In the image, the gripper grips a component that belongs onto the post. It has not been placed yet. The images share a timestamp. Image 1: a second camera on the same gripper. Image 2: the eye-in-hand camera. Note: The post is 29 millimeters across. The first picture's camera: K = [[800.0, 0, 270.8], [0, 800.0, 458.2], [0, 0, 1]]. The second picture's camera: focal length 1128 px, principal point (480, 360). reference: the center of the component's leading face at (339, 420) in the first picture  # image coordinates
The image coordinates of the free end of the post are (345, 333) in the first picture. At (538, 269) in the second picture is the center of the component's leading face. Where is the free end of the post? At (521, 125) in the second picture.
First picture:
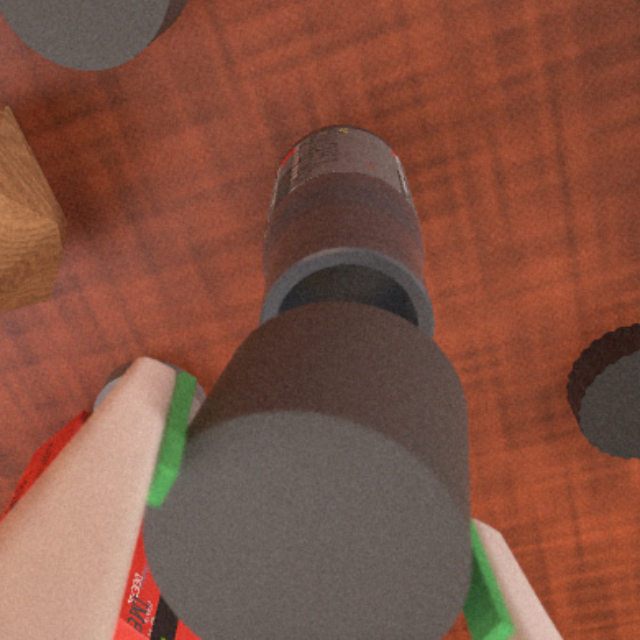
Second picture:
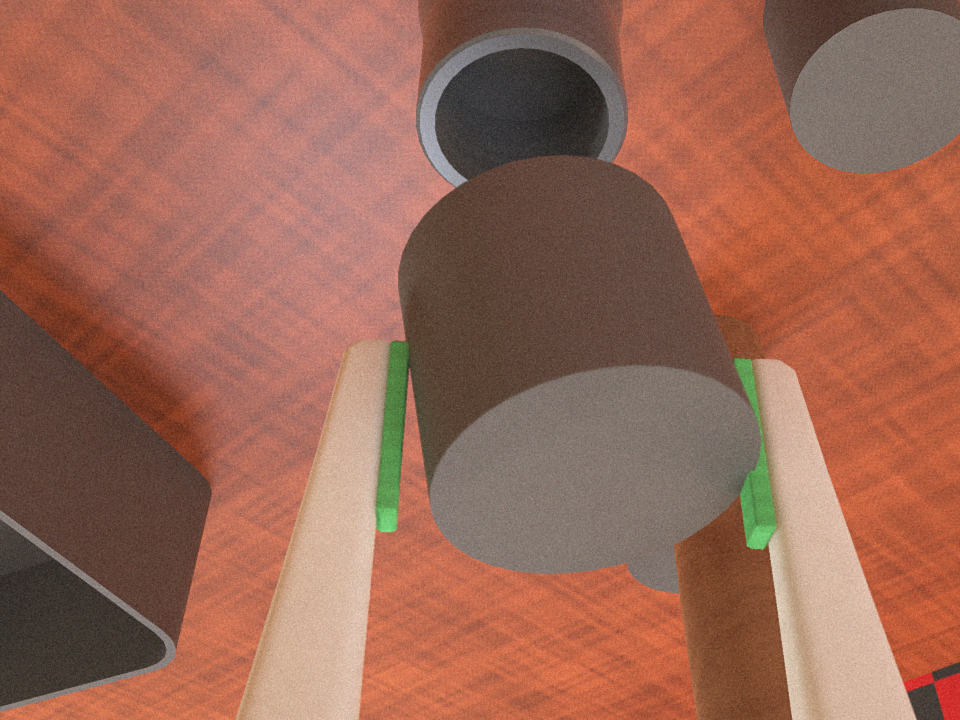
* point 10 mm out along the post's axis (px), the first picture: (347, 362)
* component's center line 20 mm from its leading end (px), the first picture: (317, 500)
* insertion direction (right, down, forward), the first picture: [0.06, -0.58, 0.82]
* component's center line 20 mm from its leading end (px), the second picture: (573, 395)
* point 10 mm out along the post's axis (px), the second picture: (522, 170)
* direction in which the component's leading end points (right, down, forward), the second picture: [-0.15, -0.73, 0.67]
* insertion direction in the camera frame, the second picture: [0.02, -0.72, 0.69]
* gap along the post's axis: 29 mm
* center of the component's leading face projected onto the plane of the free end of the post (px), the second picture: (535, 128)
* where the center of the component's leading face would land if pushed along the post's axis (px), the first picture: (337, 326)
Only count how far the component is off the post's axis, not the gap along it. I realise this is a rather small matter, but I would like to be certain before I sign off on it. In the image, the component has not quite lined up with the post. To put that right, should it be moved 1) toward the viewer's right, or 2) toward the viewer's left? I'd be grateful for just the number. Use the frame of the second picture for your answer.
2
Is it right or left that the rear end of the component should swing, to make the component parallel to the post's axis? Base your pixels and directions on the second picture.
left
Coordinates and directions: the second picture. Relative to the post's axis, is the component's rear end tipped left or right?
right
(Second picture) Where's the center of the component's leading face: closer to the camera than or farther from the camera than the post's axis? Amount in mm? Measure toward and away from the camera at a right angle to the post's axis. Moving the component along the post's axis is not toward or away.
1 mm farther
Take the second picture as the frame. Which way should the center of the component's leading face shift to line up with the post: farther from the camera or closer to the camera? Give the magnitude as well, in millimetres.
1 mm closer
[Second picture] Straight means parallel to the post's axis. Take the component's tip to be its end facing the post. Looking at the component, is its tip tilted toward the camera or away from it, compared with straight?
toward
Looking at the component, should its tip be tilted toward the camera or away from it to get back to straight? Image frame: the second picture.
away
